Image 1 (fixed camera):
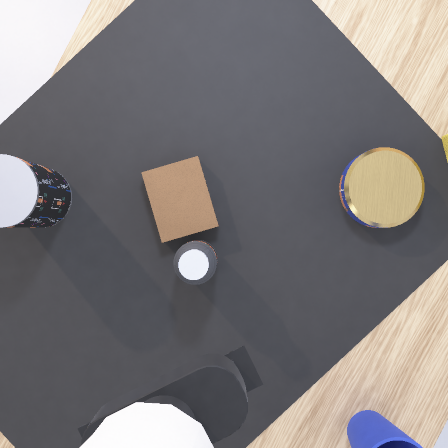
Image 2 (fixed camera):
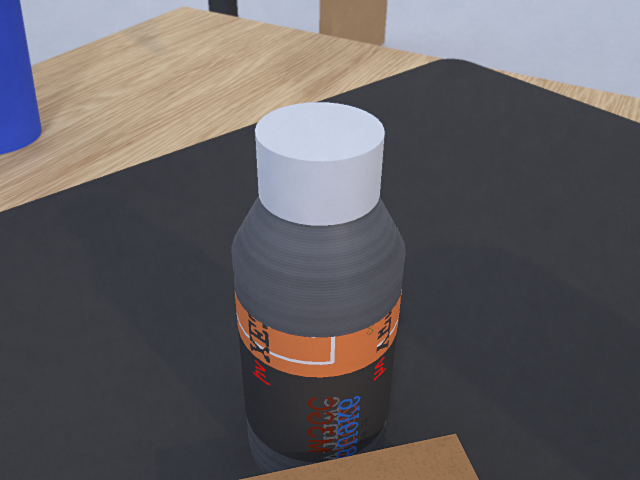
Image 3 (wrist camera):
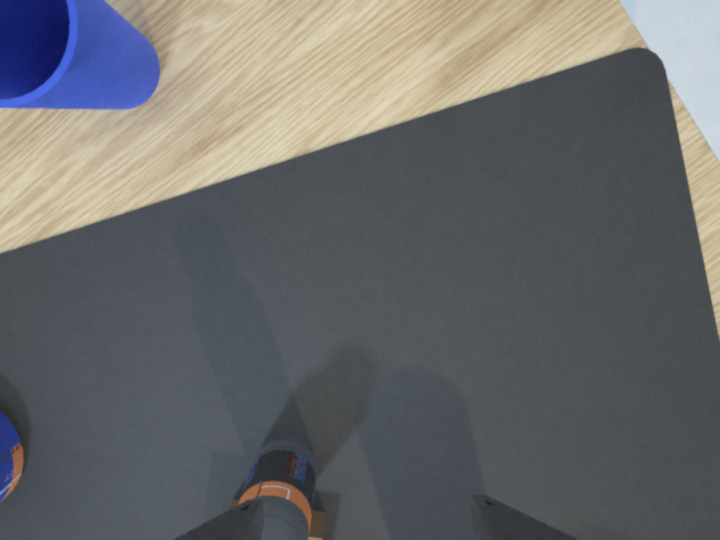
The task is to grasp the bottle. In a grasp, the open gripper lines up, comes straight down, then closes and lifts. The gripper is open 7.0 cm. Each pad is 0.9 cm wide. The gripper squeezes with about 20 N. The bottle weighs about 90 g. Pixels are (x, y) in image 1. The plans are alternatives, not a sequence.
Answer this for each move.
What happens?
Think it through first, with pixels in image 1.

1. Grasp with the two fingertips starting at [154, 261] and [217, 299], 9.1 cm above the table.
Way in: clear.
The fingers overlap it by 1.3 cm from their tips.
They meet a corner or a slope.
That's too steep for friction to hold.
Answer: It slips out as the fingers close.

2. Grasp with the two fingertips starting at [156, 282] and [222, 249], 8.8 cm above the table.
Way in: clear.
The fingers overlap it by 1.7 cm from their tips.
Width at the pads: 2.8 cm
Once gripped, the pads press on it head-on.
Weight: about 90 g
Center of mass: [196, 261], 0.1 cm horizontally from the middle of where it's gripped
The pads can hold that.
Answer: It's held firmly, and lifts cleanly.
